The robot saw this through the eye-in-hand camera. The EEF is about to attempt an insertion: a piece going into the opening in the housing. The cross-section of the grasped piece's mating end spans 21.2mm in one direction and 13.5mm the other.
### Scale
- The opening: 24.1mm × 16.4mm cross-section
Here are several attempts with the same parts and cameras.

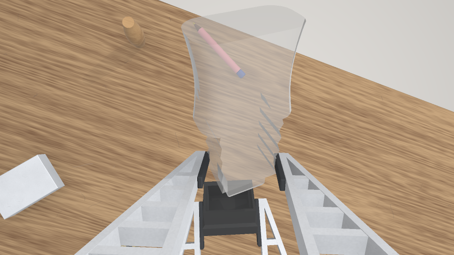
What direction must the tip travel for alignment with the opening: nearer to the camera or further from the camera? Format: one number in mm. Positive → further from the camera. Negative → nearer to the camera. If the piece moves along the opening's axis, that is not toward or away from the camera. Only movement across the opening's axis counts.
-0.3
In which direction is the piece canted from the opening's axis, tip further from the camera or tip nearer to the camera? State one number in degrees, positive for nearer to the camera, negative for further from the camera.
0
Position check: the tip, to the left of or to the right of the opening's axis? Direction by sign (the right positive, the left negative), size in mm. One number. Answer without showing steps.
6.9
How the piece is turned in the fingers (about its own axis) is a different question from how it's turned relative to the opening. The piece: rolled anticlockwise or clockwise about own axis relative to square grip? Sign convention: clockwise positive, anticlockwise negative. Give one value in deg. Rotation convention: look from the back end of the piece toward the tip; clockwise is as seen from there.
-26
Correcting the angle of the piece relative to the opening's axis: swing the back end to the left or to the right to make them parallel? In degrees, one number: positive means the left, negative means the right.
0
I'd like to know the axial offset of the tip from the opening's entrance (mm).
11.9

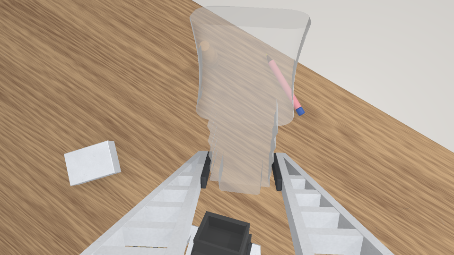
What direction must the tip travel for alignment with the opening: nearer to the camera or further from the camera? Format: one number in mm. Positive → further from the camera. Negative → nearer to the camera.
-6.2
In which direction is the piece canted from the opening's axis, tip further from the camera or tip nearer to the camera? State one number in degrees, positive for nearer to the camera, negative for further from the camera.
1
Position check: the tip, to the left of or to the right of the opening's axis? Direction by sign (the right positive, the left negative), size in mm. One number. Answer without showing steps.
9.9
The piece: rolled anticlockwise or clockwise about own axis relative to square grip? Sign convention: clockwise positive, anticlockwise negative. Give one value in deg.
5
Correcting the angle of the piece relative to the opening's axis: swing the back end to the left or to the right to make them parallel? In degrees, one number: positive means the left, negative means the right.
1
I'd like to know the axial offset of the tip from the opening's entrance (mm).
36.1

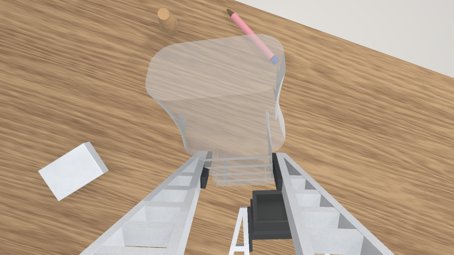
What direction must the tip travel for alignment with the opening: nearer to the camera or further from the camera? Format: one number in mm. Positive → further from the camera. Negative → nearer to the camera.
-4.5
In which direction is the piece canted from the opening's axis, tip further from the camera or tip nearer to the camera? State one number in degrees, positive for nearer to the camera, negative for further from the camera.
-11
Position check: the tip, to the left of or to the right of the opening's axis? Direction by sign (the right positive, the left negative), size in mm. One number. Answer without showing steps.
-17.8
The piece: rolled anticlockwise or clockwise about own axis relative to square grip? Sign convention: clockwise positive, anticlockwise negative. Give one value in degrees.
-1
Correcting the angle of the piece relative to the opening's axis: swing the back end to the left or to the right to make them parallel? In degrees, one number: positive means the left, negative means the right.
-4
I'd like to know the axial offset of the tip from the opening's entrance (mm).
25.3

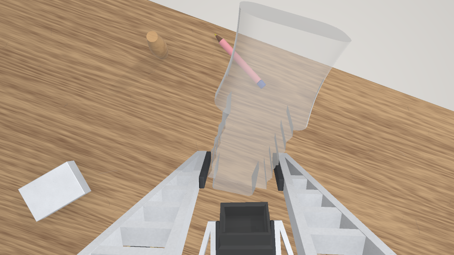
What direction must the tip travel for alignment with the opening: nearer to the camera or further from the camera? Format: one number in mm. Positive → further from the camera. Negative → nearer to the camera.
-5.1
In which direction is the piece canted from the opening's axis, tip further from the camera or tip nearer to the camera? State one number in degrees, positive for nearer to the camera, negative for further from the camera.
6
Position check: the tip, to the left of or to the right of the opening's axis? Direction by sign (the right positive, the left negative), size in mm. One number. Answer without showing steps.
-5.8
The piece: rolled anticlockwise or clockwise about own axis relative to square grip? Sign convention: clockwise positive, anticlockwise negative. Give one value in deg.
-1
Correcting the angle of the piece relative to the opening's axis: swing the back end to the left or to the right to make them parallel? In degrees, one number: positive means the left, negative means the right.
18
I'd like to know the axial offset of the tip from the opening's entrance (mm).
26.2

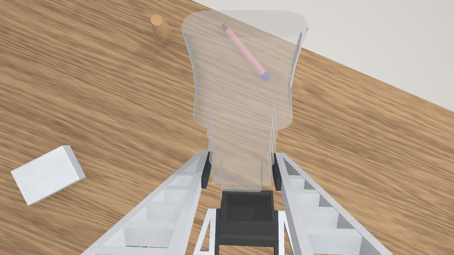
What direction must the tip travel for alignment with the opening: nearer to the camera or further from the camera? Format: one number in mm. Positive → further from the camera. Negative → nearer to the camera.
-7.2
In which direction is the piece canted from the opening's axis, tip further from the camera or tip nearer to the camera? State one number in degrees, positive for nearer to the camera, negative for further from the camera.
0
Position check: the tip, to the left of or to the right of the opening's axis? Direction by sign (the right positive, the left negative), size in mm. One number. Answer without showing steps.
-4.0
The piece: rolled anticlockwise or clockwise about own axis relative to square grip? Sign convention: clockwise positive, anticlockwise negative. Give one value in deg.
0
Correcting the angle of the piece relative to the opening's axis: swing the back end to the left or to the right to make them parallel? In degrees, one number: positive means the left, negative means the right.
0
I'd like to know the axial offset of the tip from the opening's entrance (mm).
11.1

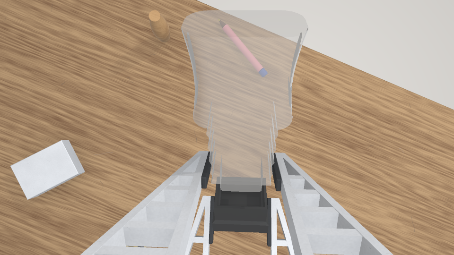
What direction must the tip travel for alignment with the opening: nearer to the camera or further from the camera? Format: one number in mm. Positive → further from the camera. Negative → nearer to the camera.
0.0
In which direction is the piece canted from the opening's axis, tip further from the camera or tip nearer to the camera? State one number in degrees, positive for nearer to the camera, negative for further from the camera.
0
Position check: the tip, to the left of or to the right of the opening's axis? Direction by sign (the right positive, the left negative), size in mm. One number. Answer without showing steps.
0.0
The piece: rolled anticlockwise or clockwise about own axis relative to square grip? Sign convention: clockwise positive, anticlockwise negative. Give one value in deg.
0
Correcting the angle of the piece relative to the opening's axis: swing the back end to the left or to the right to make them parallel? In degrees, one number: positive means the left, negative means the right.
0
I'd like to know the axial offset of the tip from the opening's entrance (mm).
9.0

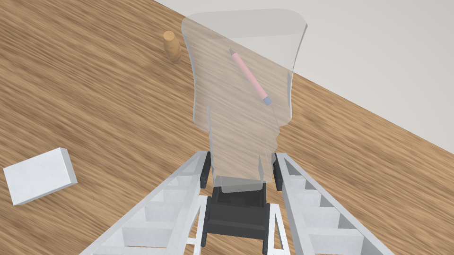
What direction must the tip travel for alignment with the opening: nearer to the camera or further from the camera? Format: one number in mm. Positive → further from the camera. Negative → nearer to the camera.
-3.0
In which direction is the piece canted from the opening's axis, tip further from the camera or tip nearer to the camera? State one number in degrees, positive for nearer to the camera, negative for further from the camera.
-9
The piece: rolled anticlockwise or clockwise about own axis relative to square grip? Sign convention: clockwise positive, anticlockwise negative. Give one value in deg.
-8
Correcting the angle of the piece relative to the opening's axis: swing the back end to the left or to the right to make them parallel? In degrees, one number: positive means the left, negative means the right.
-3
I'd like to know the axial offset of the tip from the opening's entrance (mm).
4.1

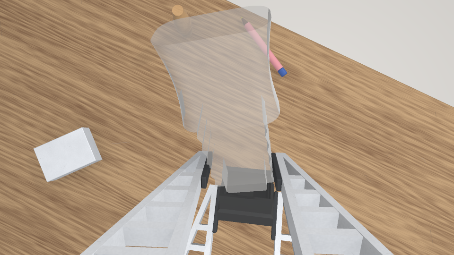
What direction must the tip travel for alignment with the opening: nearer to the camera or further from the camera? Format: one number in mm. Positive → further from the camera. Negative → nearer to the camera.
3.4
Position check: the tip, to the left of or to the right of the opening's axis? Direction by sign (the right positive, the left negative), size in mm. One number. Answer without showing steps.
-0.1
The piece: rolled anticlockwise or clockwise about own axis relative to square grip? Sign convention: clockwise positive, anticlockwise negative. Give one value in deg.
0
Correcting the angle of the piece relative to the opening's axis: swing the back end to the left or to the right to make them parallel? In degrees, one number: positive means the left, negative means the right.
-10
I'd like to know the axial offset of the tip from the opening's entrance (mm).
4.6
